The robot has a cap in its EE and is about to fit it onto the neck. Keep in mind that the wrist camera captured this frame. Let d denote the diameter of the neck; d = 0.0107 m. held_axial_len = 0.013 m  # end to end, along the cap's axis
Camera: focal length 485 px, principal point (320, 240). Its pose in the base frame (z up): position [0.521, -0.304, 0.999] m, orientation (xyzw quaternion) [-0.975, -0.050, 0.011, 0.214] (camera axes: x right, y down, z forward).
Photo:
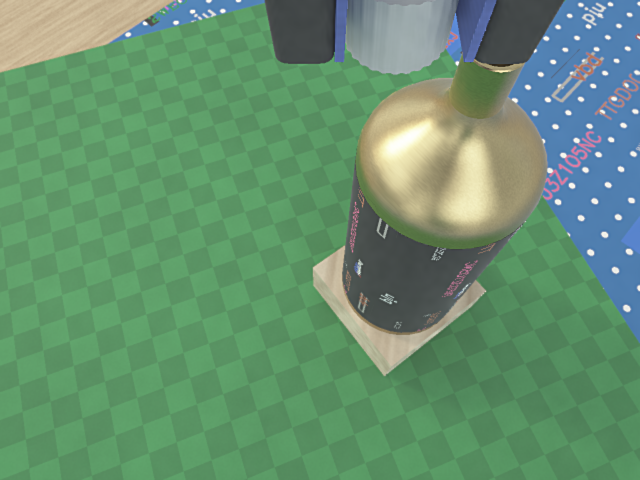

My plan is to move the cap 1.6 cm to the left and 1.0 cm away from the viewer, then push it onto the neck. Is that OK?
Not yet. That move goes the wrong way. Swing the cap's upper end 5° away from the viewer, pivoting on its lower end. Move the cap 1.6 cm to the right and 1.0 cm away from the viewer. Then slide it straight on.

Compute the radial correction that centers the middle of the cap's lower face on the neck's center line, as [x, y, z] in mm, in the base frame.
[18.2, 6.4, 0.0]

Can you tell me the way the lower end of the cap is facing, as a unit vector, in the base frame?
[0.05, 0.08, -1.00]

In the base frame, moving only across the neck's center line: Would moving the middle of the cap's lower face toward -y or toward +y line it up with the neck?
+y

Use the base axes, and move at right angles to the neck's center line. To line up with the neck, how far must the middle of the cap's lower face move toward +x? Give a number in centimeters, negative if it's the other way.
1.8

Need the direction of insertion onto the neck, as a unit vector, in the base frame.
[0.00, 0.00, -1.00]
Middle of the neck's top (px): (497, 47)
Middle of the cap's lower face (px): (395, 31)
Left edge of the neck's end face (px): (466, 40)
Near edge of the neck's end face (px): (491, 70)
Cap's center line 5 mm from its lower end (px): (398, 5)
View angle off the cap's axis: 44°

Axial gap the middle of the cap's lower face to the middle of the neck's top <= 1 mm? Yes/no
No
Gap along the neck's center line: 0.7 cm
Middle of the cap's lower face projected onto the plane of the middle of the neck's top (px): (389, 67)
